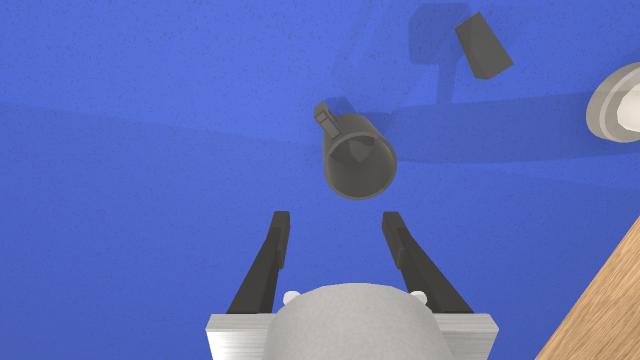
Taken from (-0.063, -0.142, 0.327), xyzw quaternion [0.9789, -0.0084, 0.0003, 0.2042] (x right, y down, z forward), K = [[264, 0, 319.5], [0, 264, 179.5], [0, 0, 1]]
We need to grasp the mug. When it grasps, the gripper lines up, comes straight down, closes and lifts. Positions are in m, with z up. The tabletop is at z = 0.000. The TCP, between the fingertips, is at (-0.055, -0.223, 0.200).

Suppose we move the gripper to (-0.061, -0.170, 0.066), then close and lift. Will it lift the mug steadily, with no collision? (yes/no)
no
